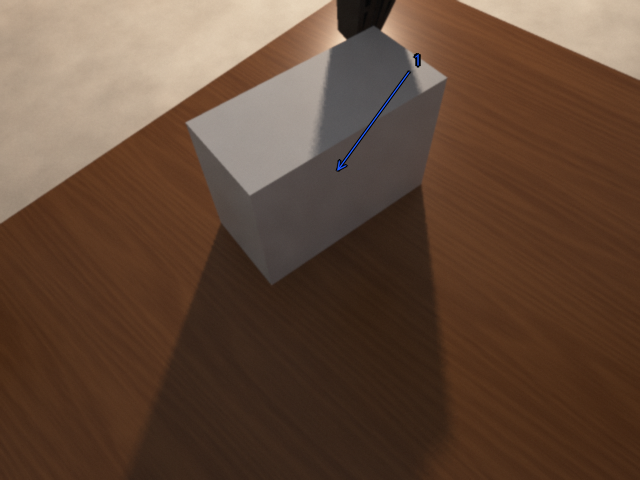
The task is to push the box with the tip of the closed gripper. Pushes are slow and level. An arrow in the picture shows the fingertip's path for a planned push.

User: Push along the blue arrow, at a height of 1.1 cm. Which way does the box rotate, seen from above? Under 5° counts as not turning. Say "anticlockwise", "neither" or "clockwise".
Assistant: neither
